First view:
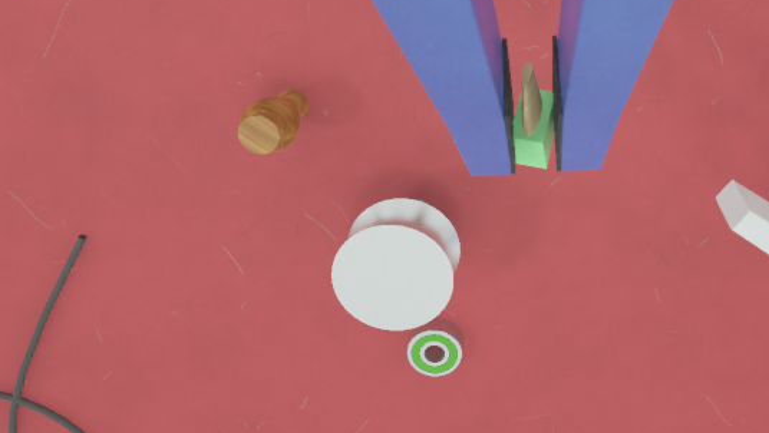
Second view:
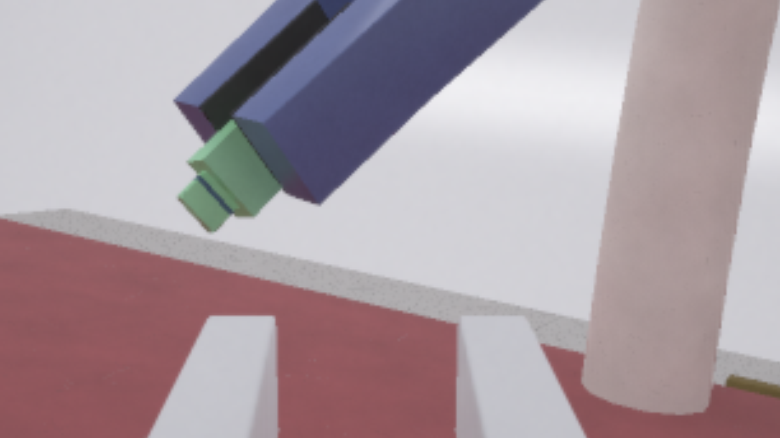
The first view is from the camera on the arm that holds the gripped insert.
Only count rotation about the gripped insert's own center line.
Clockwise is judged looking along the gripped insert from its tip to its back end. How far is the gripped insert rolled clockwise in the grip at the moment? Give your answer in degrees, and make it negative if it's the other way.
-15
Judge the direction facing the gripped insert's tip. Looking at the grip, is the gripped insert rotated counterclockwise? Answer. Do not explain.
yes
